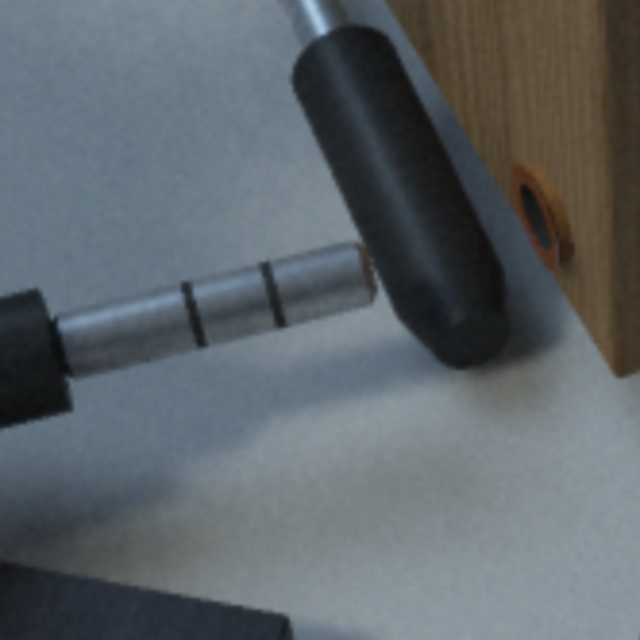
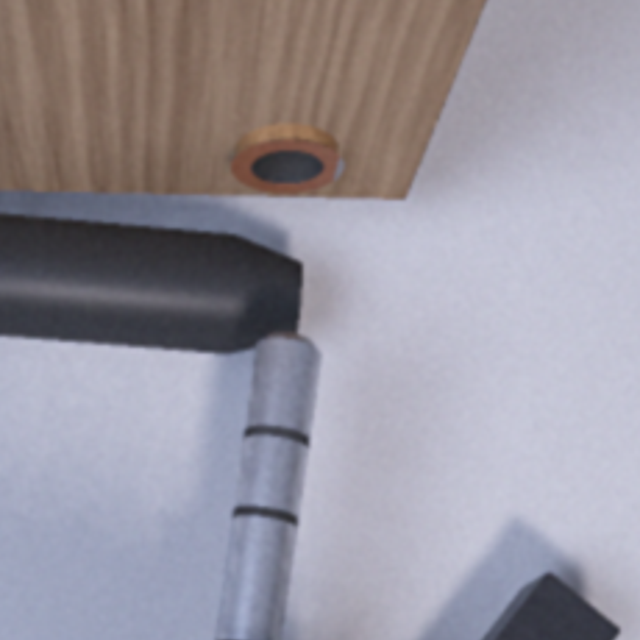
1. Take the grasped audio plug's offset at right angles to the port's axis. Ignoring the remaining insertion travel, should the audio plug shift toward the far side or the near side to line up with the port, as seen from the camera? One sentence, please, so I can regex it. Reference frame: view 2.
It should shift toward the far side.
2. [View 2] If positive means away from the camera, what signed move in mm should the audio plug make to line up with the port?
+1.0 mm
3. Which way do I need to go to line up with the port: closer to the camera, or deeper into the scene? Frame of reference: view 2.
Deeper into the scene.
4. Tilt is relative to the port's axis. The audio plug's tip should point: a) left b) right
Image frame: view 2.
a
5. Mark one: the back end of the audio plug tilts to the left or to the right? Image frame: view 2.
left
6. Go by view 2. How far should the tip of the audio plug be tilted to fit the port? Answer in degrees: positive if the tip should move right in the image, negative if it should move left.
-9°
